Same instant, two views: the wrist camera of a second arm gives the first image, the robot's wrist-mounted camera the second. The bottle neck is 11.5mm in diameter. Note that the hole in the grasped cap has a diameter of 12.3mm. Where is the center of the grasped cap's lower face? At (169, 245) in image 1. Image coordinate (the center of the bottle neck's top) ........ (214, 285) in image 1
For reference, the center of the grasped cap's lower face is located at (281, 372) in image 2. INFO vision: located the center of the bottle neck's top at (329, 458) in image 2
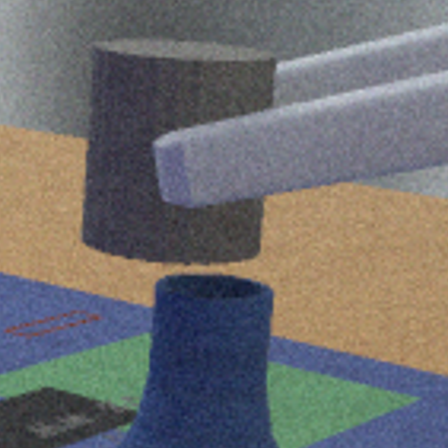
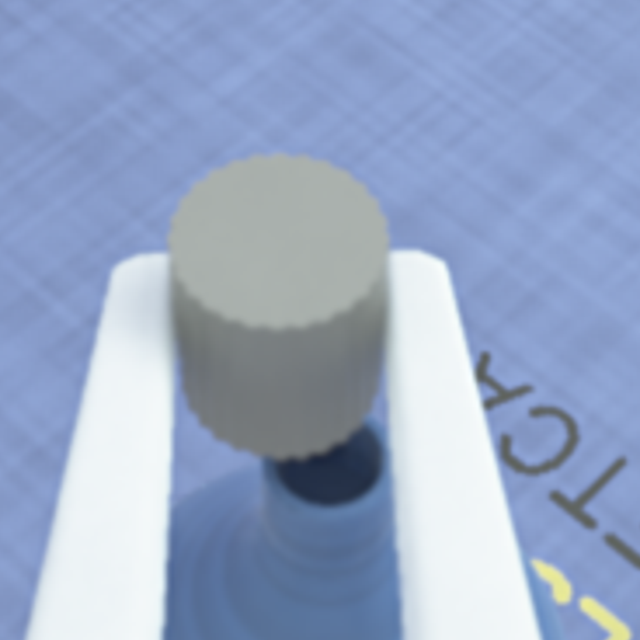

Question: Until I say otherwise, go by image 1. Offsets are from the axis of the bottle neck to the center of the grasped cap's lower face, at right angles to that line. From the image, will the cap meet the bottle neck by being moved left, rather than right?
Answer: No

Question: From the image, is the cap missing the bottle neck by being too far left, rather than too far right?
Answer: Yes

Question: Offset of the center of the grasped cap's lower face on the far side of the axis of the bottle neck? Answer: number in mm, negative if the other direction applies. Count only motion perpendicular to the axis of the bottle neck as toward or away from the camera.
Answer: -5.1

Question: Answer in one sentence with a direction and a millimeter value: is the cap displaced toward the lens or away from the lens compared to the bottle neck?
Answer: It is displaced 5.1 mm toward the lens.
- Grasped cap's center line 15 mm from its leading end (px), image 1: (181, 86)
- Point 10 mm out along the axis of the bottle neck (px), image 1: (222, 184)
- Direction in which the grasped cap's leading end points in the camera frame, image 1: [-0.04, 0.98, 0.22]
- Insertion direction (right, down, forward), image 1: [-0.04, 0.98, 0.22]
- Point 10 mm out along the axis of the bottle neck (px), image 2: (330, 393)
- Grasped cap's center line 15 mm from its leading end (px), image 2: (278, 264)
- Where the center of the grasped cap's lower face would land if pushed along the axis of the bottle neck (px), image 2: (281, 403)
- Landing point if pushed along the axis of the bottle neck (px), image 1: (166, 293)
